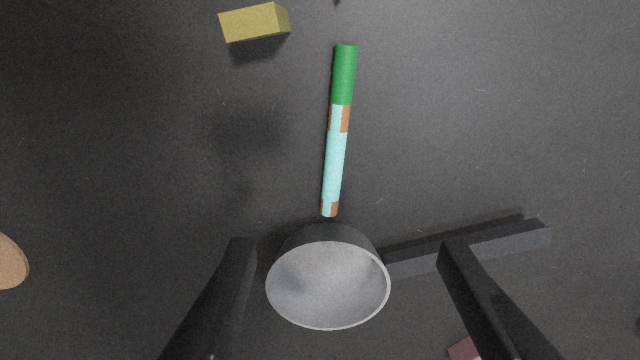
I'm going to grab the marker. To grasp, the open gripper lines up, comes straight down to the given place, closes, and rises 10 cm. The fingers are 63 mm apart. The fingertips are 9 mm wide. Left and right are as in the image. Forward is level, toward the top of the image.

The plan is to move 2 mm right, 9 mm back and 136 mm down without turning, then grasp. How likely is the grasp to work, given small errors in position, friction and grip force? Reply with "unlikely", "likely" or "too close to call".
unlikely

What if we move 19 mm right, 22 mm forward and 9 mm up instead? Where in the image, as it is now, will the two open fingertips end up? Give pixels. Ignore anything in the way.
(307, 212) and (527, 215)

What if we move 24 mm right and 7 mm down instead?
(325, 237) and (495, 239)
